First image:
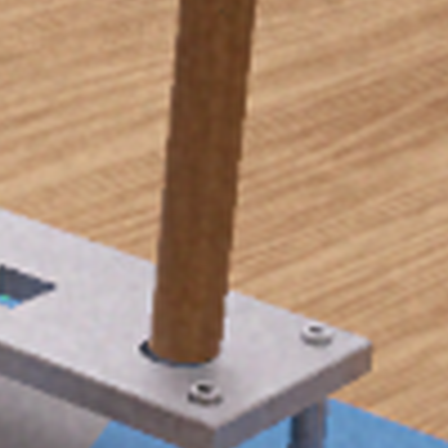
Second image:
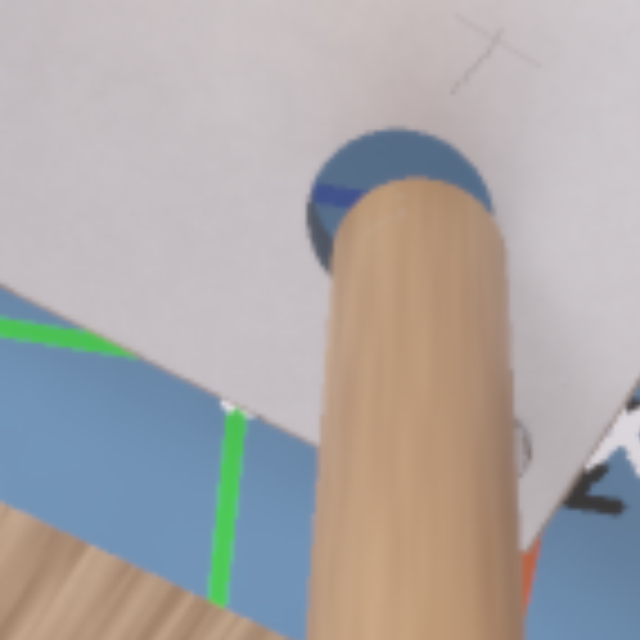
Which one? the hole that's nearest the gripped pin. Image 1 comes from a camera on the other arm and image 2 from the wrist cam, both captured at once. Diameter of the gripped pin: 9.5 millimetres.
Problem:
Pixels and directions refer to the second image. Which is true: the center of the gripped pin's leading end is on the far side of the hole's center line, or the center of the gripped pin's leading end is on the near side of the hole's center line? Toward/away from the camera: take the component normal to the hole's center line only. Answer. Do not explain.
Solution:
Far side
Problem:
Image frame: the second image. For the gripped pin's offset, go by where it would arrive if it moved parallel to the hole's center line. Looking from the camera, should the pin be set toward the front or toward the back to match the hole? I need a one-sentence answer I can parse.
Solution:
It should be set toward the front.
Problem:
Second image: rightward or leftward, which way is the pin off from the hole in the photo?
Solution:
rightward
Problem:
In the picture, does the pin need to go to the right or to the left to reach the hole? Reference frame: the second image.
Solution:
It needs to go to the left.
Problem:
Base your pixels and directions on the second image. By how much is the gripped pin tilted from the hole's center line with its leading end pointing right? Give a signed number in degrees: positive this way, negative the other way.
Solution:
-1
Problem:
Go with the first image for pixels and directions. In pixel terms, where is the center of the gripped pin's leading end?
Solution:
[185, 347]
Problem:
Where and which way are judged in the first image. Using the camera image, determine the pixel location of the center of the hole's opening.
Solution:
[178, 351]
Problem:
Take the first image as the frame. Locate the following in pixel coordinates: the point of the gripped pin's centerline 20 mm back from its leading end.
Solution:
[198, 204]
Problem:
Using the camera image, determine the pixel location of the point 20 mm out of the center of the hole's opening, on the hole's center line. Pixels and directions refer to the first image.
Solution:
[188, 209]
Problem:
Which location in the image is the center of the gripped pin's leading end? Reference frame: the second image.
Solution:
[420, 264]
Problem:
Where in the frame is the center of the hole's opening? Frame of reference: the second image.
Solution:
[400, 221]
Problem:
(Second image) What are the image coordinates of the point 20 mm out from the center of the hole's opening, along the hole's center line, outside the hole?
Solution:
[389, 398]
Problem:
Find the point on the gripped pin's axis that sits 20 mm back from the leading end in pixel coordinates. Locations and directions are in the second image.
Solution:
[418, 446]
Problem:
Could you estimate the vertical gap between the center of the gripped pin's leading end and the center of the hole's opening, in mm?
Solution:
1.5
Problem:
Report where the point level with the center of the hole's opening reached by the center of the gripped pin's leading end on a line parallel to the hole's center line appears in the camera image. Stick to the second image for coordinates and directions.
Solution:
[420, 252]
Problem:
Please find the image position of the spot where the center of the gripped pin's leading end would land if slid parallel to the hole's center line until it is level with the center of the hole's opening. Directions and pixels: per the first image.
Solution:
[184, 357]
